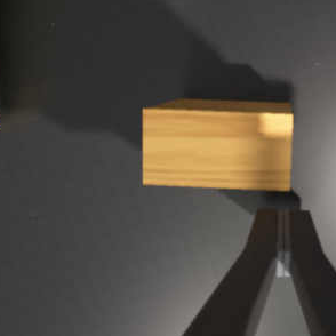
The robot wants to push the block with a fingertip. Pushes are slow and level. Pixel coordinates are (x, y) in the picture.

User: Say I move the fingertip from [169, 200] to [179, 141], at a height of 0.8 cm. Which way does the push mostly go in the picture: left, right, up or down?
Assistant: up

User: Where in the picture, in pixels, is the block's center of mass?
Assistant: [226, 137]

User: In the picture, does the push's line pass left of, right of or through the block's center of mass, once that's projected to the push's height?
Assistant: Left of it

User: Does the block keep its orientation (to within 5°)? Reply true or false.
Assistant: false
